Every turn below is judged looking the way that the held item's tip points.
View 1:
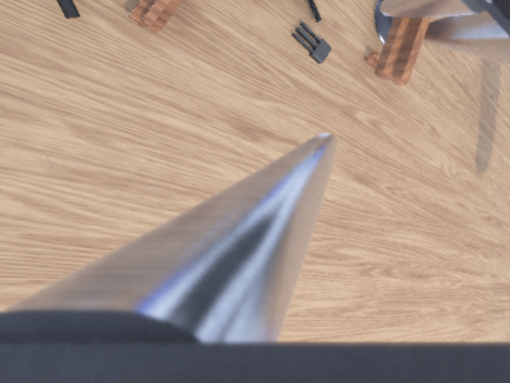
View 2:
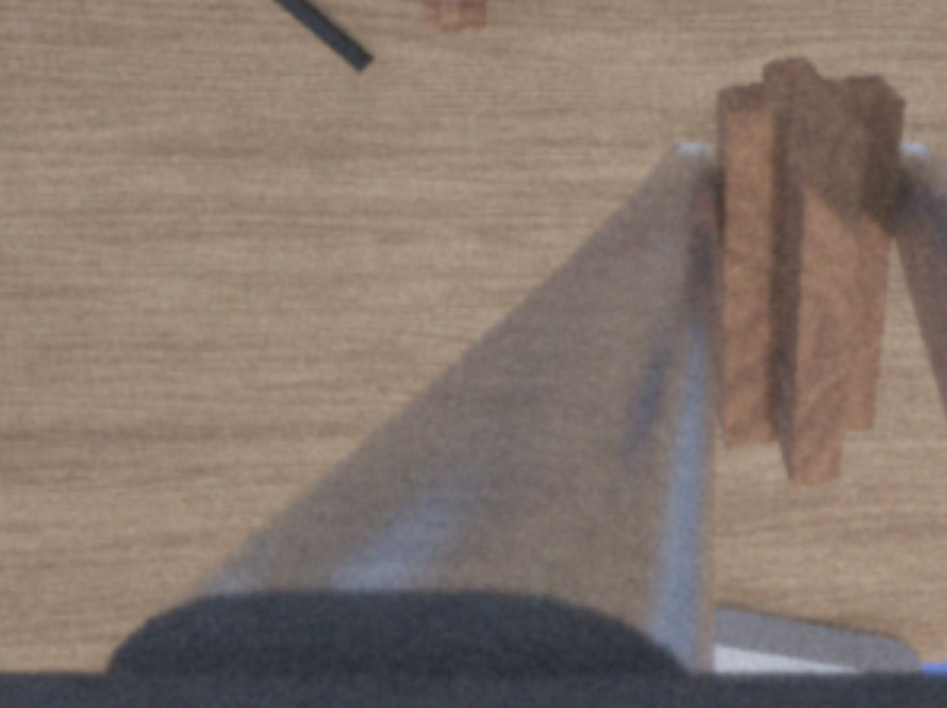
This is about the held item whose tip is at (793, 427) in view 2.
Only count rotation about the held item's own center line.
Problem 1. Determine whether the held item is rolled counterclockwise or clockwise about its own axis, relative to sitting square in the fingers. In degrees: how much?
Counterclockwise, 10°
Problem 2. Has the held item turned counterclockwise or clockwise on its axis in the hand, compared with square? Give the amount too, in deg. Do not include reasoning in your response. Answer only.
Counterclockwise, 10°
